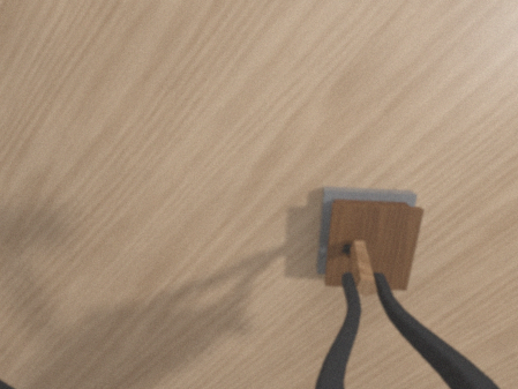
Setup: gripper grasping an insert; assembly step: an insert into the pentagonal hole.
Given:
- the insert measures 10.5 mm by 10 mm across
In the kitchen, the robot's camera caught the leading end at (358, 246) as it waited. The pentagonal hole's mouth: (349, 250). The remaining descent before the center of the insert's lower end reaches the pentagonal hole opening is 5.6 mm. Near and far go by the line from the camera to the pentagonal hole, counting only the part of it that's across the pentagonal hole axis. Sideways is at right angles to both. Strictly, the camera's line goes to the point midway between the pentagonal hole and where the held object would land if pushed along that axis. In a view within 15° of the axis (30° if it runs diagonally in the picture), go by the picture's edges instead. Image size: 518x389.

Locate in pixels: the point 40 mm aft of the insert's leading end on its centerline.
(364, 278)

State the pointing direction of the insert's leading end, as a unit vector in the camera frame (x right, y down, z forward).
[0.17, -0.33, 0.93]

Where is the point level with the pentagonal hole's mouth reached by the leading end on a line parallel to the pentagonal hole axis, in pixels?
(357, 243)

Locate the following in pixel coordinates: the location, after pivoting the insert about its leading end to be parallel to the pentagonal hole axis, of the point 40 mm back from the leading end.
(373, 279)

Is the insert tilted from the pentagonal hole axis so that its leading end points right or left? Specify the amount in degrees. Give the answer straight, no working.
right, 6°

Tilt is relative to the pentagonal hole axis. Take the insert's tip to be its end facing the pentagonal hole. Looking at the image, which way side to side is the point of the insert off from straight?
Right

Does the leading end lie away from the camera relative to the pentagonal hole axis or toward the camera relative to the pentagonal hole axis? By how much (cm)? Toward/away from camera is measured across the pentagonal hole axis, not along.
toward, 0.31 cm

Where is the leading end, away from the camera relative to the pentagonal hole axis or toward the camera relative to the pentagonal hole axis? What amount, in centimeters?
toward, 0.31 cm

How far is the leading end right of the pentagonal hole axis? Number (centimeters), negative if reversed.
0.67

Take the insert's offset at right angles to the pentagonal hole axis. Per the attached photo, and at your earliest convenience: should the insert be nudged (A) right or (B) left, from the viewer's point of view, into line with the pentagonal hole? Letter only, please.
B

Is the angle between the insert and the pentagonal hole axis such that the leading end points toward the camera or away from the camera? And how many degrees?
away, 3°

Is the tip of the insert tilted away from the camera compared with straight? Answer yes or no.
yes

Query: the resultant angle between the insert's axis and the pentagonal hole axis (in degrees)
7°
